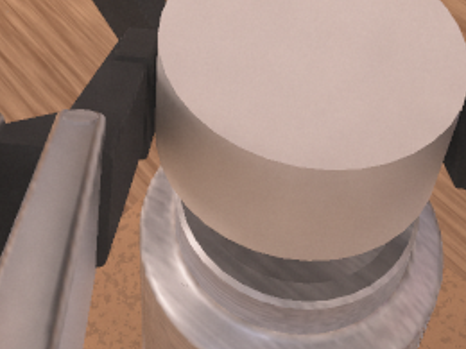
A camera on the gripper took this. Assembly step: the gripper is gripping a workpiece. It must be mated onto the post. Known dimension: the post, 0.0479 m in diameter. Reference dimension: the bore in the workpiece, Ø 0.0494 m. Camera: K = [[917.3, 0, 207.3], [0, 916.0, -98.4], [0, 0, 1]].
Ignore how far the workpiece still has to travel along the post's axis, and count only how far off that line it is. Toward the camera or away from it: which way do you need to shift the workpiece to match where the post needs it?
Toward
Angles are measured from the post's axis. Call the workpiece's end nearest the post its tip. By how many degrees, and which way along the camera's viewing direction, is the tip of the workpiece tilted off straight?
2° toward the camera
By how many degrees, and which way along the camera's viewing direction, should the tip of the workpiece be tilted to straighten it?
2° away from the camera
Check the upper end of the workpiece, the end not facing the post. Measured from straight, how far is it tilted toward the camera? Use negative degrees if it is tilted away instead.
-2°
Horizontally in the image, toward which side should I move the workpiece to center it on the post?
The right.
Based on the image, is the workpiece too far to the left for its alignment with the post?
Yes
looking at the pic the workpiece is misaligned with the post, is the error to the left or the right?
to the left
